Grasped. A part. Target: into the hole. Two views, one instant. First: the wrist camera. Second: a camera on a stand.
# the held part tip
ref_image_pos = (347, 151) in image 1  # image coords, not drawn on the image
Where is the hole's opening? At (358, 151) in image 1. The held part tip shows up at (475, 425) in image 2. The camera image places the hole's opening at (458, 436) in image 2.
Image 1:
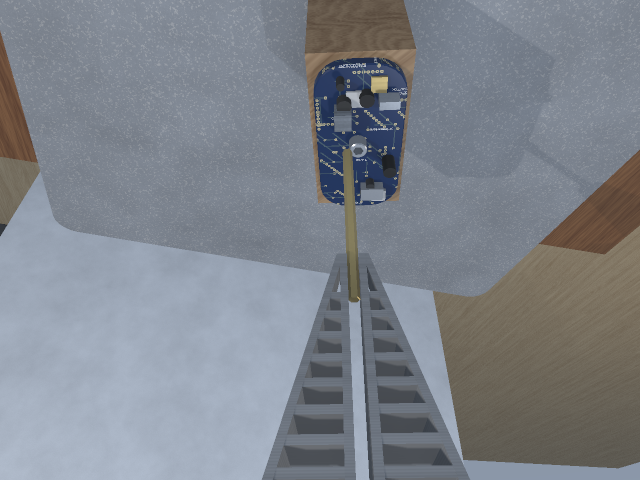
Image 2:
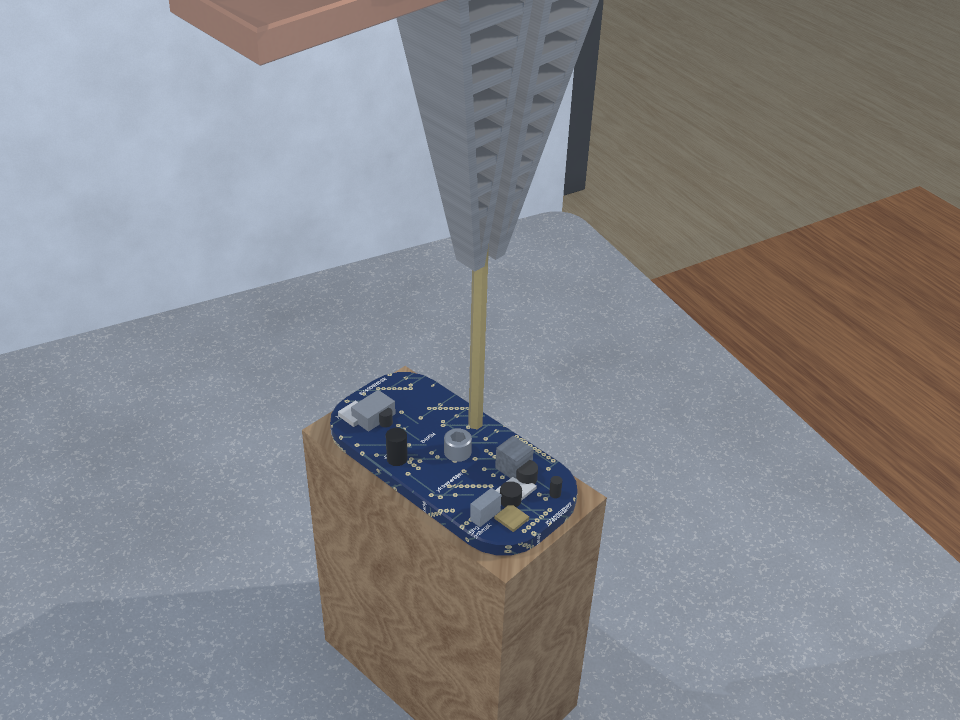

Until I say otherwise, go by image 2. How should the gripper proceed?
Move the part 4.6 mm left and 1.9 mm toward the camera. Then guide it straight in.
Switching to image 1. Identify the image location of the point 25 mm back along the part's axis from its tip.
(349, 195)
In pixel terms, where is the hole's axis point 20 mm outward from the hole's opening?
(360, 185)
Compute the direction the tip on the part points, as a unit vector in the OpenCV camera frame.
[-0.01, -0.78, 0.63]
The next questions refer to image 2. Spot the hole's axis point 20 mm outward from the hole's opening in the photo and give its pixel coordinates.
(458, 380)
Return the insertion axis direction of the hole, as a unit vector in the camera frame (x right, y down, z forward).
[-0.03, 0.77, 0.64]
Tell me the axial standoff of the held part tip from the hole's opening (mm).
2.6 mm
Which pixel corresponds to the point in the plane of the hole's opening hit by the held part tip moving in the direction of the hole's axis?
(475, 432)
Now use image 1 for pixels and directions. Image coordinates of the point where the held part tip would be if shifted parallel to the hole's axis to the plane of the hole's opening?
(347, 147)
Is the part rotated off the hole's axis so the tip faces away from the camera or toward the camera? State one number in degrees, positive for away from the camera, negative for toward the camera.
0.0
